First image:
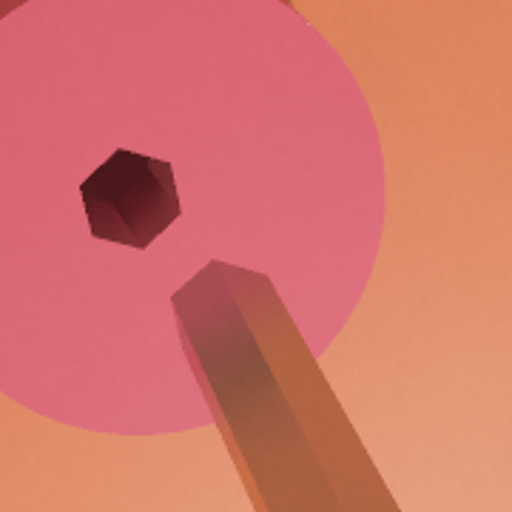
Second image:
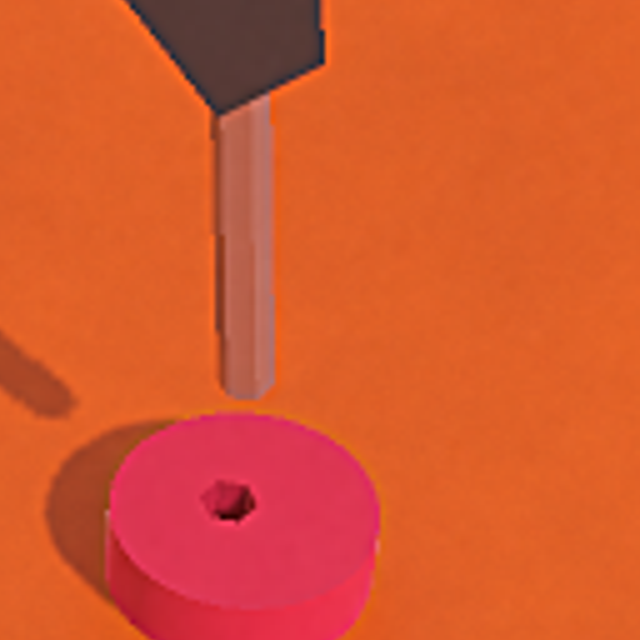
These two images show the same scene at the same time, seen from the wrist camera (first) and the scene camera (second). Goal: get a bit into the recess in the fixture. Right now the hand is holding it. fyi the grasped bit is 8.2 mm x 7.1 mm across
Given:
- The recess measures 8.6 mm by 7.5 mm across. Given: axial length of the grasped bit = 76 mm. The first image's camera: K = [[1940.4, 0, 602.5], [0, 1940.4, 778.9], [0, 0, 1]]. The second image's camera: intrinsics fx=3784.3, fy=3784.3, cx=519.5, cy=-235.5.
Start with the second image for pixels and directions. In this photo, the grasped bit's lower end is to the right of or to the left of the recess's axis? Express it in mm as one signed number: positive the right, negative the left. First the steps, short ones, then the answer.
Tip at (246, 384), recess at (228, 501)
Gap along the axis ≈ 22.4 mm
Pushed straight in, it lands at (233, 498)
Its miss has a component of 4.6 px to the right
Scale that way ≈ 6.95 px/mm
Offset = 4.6 / 6.95 = 0.7 mm
Answer: +0.7

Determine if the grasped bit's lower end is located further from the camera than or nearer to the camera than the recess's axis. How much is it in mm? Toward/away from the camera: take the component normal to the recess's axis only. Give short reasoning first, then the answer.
The second image: tip at (246, 384), recess at (228, 501)
The first image: tip at (223, 309), recess at (131, 199)
Let g be the gap along the axis, d the offset away from the second image's camera, and s the offset to the right in the second image
s ≈ 0.7 mm
In the second image it looks 16.3 mm out along the axis: 0.71 g + 0.71 d = 16.3
In the first image it looks 9.6 mm out along the axis: 0.43 g - 0.63 d + 0.65 s = 9.6
Solving: g = 22.3 mm, d = 0.7 mm
Answer: further, 0.7 mm

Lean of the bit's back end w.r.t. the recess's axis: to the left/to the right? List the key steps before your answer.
Tip at (246, 384)
30 mm back along its center line: (242, 221)
If it were straight, that would be at (264, 223)
The difference has a component of 21.3 px to the left
At about 7.33 px/mm, that's 21.3 / 7.33 = 2.9 mm
Its back end leans asin(2.9 / 30) = 6° that way, so its tip points to the right
Answer: left
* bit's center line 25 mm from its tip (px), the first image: (304, 469)
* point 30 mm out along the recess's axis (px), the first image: (244, 362)
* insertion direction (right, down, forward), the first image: [-0.43, -0.58, 0.69]
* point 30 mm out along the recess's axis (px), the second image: (245, 347)
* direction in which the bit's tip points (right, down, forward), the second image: [-0.02, 0.83, 0.55]
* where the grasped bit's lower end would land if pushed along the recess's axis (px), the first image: (140, 193)
